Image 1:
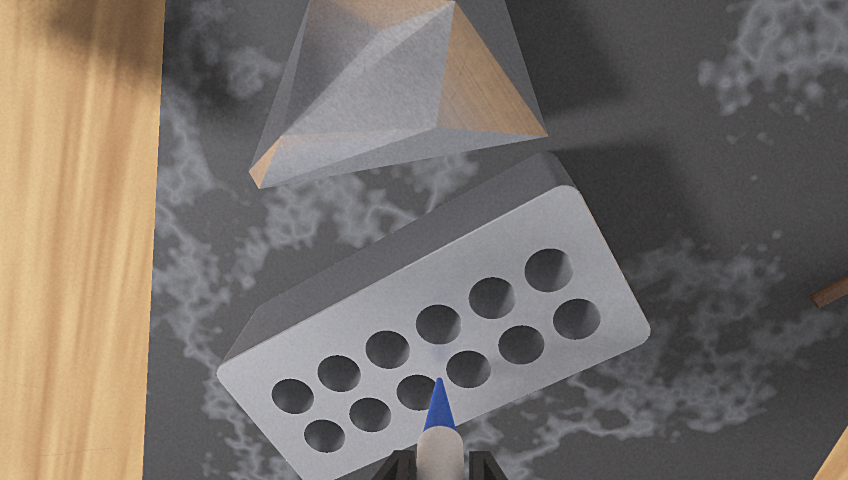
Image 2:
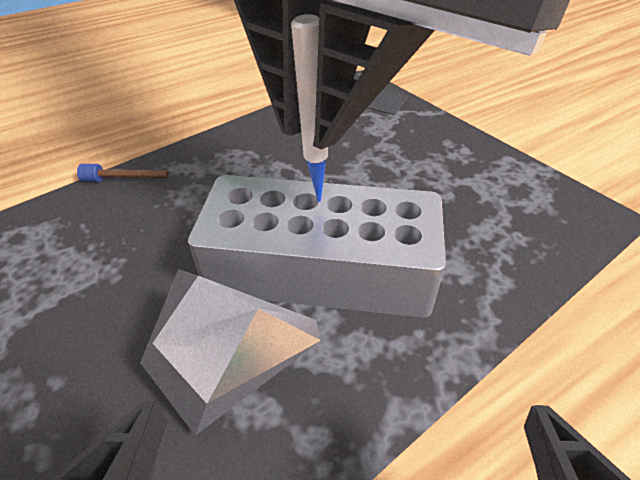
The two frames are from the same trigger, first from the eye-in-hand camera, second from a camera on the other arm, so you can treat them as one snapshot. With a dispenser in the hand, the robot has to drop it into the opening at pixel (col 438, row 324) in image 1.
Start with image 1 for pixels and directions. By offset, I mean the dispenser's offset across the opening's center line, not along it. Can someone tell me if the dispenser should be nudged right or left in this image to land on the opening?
It should be nudged left.
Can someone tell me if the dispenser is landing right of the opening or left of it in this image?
It's landing right of it.
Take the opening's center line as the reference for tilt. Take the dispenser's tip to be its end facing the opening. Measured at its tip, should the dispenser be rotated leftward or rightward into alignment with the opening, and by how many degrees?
Rightward, 2.0°
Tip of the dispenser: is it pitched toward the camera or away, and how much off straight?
Away, 1.5°
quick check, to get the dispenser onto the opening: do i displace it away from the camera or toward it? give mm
toward the camera, 13.3 mm
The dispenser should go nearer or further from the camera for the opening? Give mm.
Nearer, 13.3 mm.
